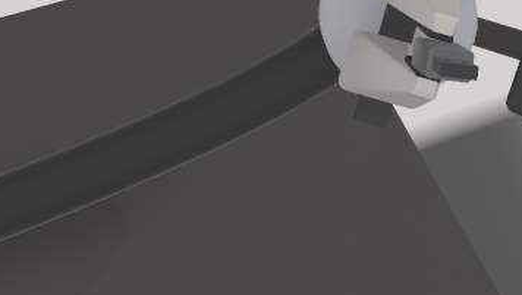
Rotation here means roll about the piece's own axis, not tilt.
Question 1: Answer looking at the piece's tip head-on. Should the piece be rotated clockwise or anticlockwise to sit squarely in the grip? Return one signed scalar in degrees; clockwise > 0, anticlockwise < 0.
8
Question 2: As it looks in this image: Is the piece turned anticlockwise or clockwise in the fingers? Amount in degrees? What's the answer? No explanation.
8° anticlockwise
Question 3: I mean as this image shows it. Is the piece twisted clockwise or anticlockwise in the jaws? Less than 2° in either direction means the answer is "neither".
Anticlockwise
